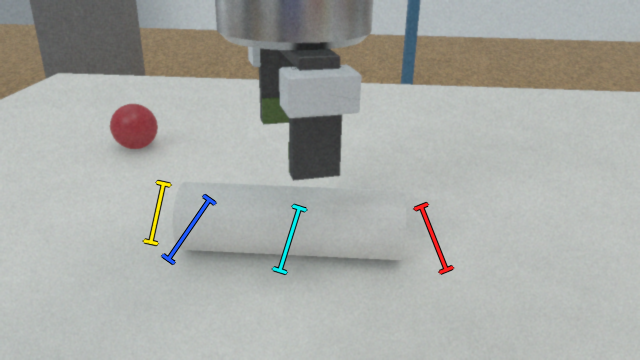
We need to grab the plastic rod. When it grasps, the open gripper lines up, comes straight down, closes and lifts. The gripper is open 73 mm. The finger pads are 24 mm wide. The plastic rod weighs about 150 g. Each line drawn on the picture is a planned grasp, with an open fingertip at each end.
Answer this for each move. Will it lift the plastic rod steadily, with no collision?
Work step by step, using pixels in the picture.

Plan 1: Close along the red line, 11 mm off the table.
Open fingertips: (421, 206) and (446, 269)
Way in: clear.
Between the pads: nothing. They close 7 mm to the side of it.
Answer: No.
